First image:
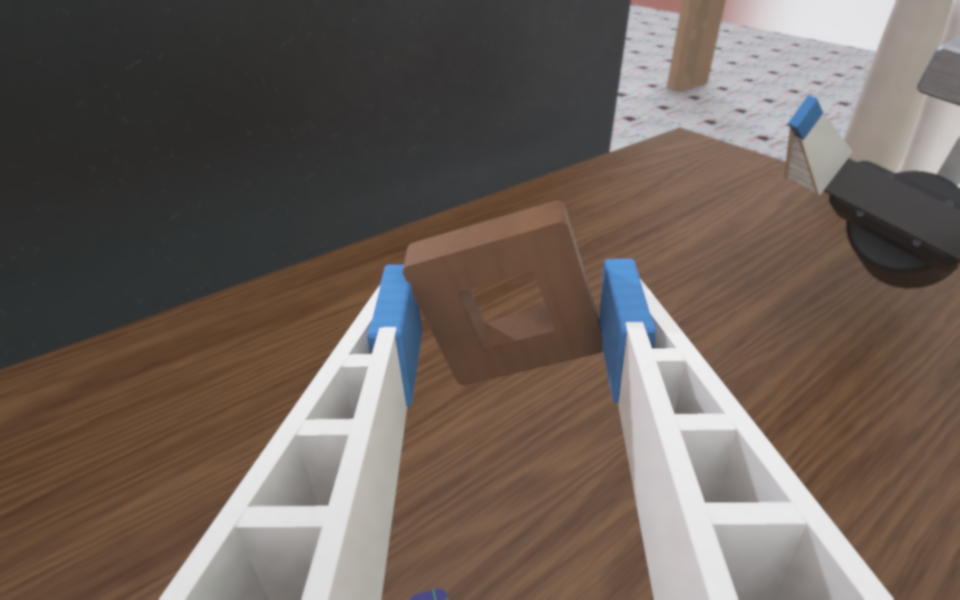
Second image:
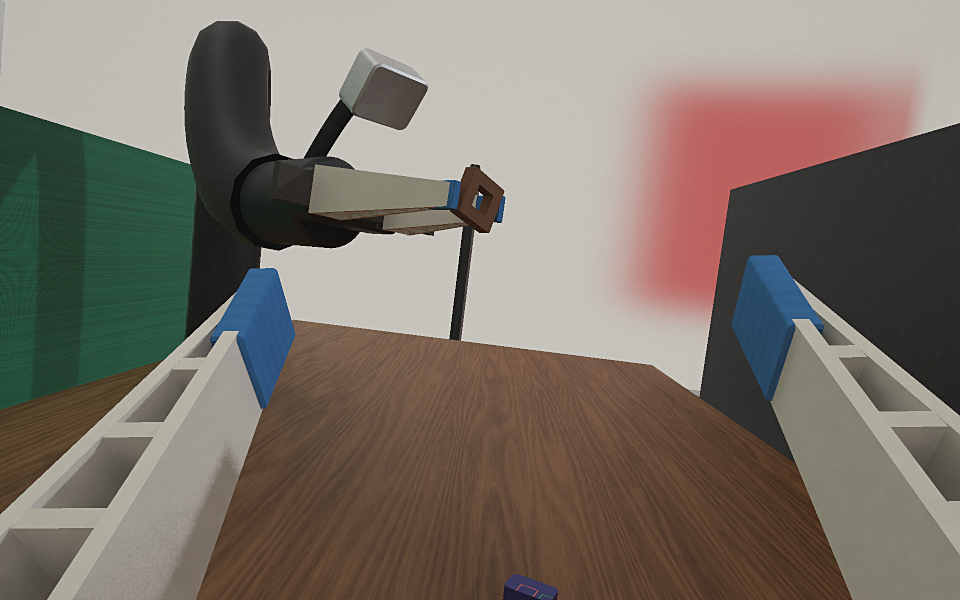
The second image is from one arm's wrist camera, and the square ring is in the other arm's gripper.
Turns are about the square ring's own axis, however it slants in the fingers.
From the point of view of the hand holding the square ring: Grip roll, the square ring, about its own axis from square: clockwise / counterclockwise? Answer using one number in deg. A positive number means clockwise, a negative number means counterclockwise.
-17
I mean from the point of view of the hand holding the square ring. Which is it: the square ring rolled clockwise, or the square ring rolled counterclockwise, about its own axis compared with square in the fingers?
counterclockwise
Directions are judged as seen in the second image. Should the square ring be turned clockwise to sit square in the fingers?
no
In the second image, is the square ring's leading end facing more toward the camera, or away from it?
toward
